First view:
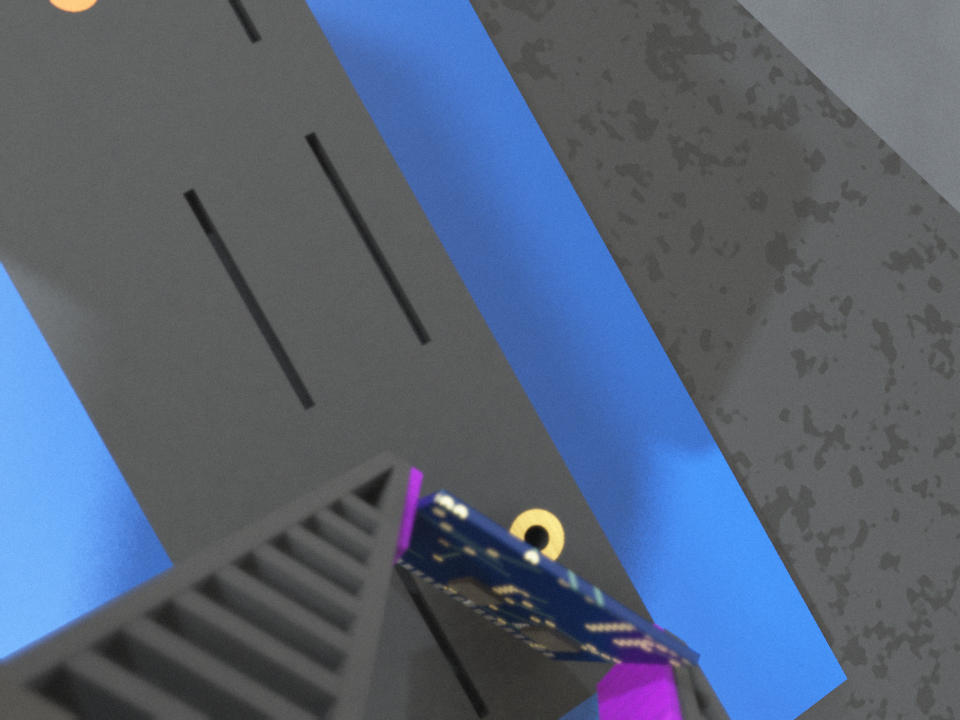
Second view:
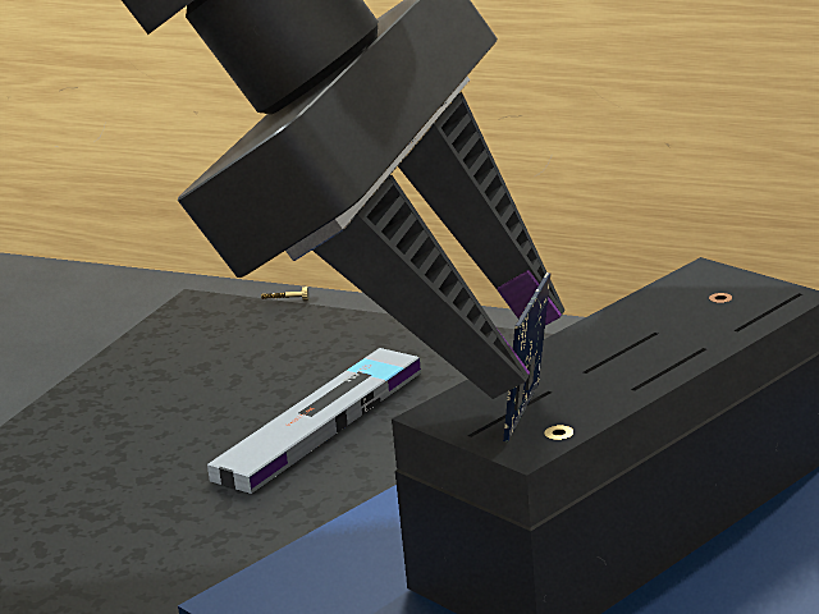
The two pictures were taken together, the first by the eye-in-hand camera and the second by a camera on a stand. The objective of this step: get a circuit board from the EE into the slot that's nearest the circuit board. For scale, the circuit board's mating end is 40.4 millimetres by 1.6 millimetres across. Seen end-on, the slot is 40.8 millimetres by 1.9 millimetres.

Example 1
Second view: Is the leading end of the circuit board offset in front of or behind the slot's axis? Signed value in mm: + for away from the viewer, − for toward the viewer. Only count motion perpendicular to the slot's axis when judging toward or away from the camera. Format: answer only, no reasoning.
-4.0
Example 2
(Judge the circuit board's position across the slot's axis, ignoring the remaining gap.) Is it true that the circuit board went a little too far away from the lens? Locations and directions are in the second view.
No
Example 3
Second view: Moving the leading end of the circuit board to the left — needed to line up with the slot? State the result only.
yes
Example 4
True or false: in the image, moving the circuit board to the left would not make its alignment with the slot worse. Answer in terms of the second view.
True
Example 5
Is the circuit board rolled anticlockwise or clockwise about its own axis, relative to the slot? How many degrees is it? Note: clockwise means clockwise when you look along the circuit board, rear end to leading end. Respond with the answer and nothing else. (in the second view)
anticlockwise, 28°
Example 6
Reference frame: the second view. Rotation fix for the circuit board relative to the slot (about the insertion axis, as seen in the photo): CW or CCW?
CW
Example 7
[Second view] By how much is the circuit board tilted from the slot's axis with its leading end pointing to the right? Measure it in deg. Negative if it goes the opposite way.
-9
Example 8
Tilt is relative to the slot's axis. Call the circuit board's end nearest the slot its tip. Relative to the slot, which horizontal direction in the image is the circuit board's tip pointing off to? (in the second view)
Left
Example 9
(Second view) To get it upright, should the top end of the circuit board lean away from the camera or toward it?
away
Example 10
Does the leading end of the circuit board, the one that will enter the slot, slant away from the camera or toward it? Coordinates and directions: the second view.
away
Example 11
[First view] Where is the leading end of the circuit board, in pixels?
(455, 594)
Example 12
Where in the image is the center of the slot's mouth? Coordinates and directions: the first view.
(424, 609)
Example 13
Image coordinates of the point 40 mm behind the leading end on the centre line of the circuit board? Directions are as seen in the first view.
(558, 581)
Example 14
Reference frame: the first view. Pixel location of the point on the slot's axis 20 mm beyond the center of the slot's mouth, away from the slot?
(451, 624)
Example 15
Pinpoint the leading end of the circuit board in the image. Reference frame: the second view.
(521, 412)
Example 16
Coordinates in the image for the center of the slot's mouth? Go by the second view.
(510, 413)
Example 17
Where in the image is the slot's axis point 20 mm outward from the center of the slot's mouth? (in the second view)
(506, 361)
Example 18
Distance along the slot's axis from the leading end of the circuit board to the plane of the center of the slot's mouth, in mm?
2.2 mm
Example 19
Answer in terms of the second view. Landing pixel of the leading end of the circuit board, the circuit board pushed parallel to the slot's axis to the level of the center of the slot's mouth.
(521, 418)
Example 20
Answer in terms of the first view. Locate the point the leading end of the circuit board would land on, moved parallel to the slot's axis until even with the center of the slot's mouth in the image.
(452, 592)
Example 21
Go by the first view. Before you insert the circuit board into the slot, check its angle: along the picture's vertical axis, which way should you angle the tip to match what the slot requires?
Up
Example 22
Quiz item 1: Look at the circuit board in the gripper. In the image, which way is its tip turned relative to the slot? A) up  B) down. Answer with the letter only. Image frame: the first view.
B
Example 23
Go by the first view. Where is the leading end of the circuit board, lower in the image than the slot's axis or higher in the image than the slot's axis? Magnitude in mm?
higher, 2.6 mm
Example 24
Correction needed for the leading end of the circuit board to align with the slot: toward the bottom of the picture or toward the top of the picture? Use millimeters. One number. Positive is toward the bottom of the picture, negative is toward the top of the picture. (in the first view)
2.6
